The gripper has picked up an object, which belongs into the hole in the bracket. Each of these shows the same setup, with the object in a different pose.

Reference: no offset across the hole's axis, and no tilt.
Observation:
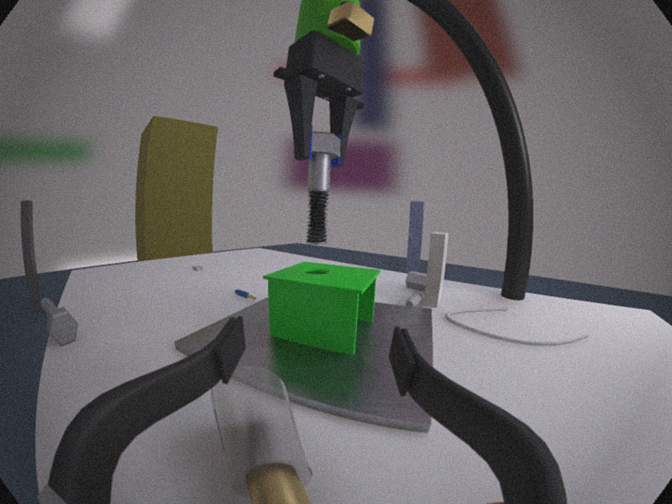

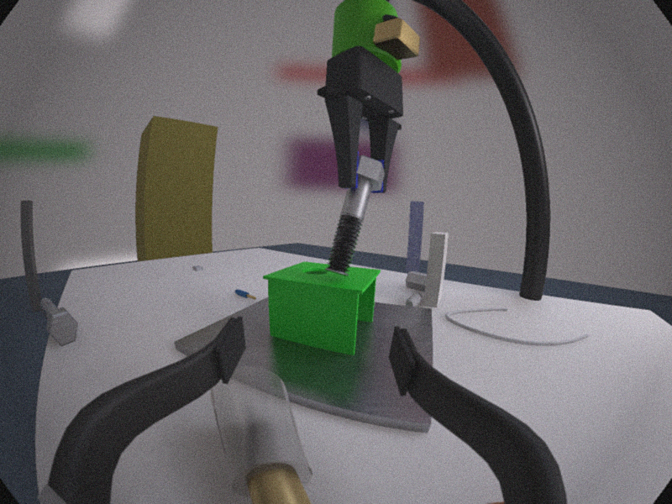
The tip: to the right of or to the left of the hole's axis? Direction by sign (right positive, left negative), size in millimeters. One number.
17.3

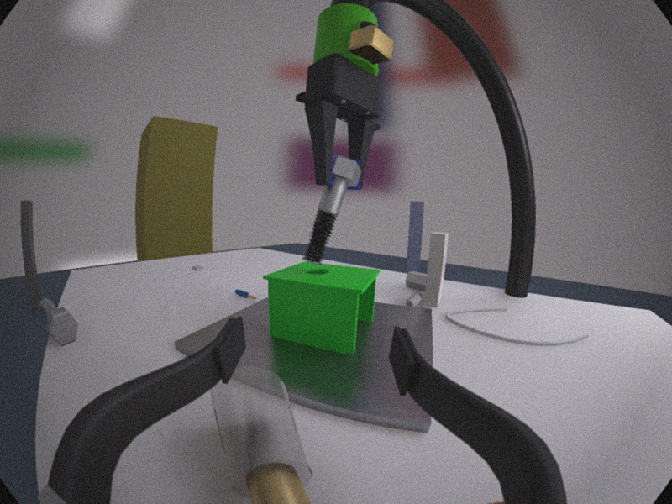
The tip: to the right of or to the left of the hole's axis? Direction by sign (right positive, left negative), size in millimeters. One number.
-3.8

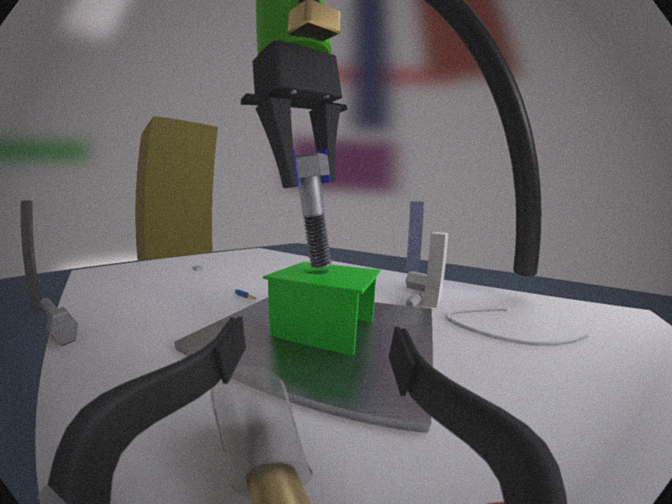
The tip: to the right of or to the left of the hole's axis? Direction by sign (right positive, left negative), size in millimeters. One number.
4.4

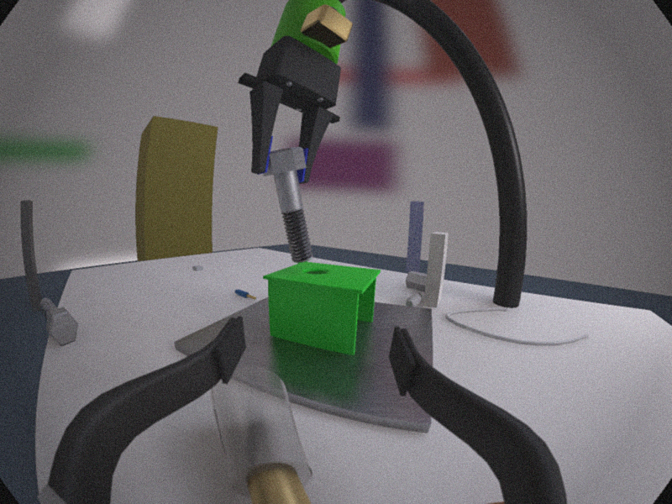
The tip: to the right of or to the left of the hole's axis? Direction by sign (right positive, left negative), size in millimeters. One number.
-12.2

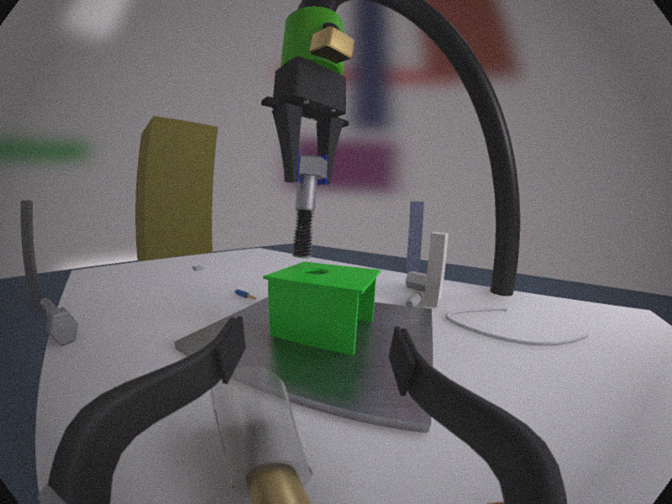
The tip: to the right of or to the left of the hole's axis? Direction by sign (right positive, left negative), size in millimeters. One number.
-13.6

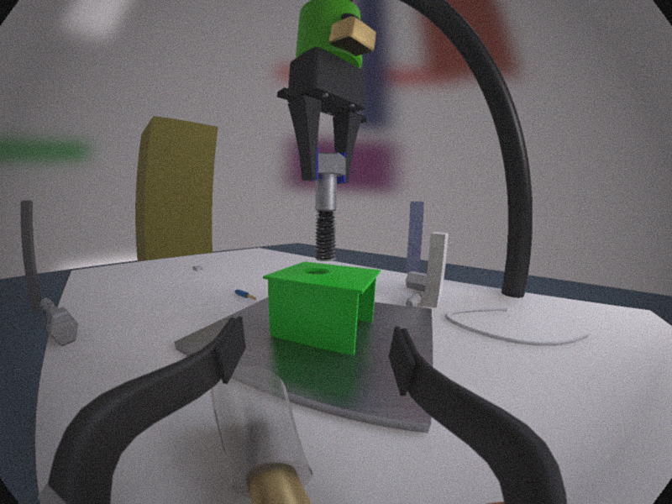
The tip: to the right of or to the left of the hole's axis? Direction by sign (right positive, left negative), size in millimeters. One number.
8.6

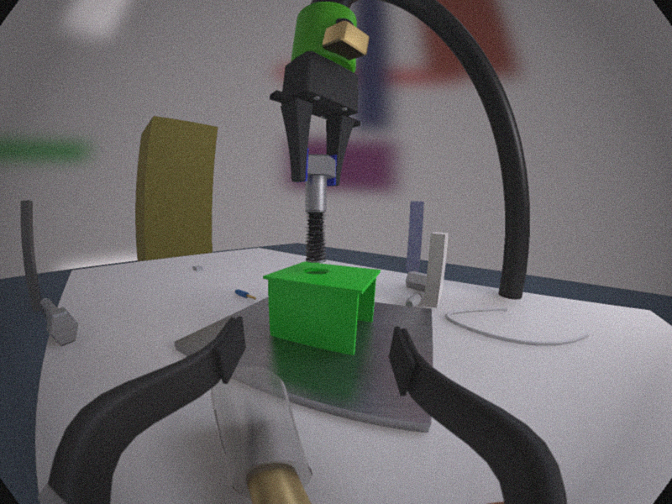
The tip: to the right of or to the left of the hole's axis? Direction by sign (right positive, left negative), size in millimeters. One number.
-0.4
